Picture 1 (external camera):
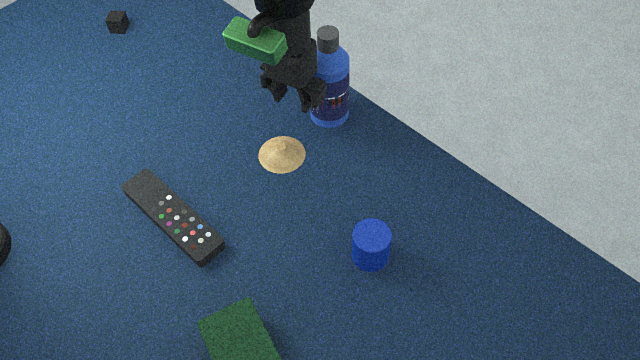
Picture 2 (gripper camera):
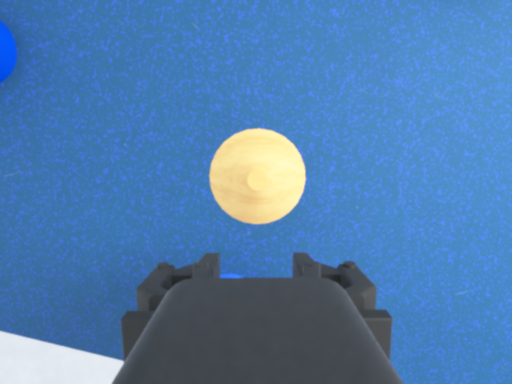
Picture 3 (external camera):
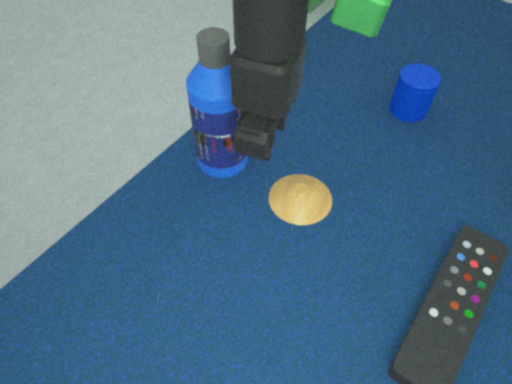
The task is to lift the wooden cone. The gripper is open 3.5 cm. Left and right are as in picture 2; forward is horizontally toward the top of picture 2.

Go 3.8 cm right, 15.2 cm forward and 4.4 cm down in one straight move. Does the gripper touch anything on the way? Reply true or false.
false
